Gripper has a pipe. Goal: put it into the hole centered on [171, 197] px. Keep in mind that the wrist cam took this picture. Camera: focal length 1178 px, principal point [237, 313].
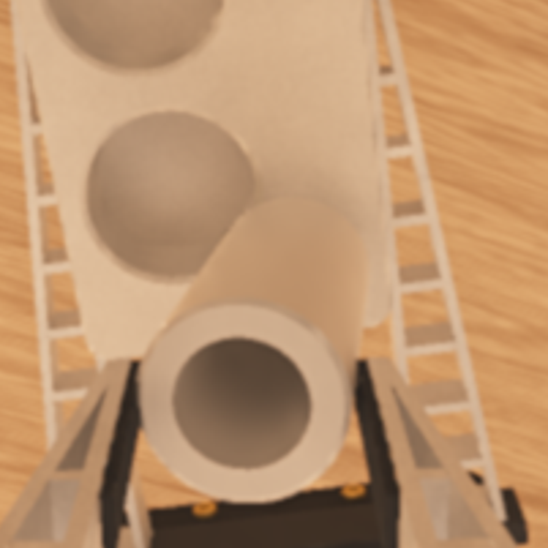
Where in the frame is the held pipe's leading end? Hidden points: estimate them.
[292, 272]
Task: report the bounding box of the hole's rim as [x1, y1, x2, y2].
[85, 112, 257, 279]
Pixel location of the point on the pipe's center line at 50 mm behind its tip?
[253, 372]
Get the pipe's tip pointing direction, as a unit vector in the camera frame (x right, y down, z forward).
[0.14, -0.28, 0.95]
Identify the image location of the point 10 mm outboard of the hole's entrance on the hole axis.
[167, 215]
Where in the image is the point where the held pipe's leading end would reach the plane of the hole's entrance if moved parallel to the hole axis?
[292, 264]
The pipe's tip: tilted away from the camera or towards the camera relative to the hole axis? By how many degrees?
Away, 5 deg
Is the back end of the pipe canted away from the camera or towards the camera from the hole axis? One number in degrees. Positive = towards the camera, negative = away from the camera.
+5
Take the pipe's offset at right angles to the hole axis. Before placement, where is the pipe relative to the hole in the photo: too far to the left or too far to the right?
It's too far to the right.
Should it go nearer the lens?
Yes
